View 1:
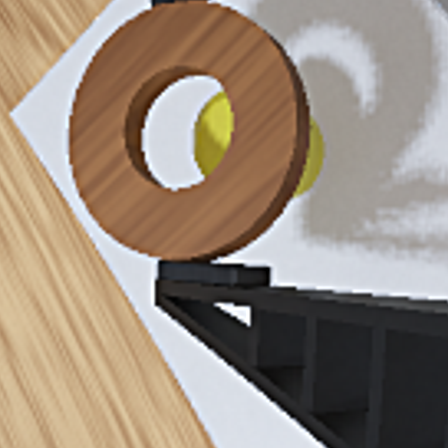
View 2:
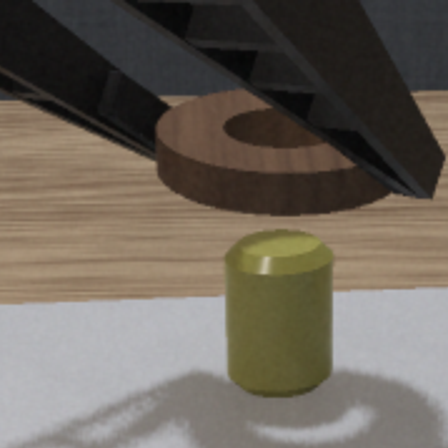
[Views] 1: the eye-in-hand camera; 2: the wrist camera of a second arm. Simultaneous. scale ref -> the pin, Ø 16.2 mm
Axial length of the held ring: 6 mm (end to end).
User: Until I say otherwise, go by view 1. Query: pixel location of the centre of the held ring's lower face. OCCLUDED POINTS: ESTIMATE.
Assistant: (194, 135)
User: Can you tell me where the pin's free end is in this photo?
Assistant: (233, 137)
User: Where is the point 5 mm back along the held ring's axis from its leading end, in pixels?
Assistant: (180, 128)
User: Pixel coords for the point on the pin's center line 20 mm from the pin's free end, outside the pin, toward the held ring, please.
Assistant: (175, 120)
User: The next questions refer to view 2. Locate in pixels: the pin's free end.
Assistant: (278, 242)
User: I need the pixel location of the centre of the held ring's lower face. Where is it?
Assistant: (281, 169)
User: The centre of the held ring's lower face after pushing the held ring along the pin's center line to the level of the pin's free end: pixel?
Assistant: (281, 238)
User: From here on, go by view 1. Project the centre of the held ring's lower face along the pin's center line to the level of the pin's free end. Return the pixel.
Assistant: (222, 143)
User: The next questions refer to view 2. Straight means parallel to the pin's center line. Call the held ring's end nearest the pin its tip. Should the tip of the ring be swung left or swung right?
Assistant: It should be swung right.
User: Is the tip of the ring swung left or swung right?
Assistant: It's swung left.
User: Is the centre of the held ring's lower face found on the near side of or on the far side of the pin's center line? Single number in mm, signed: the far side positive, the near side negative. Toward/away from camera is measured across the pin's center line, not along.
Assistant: +1.9
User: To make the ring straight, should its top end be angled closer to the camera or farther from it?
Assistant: It should be angled farther from the camera.
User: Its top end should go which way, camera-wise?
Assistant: Away from the camera.
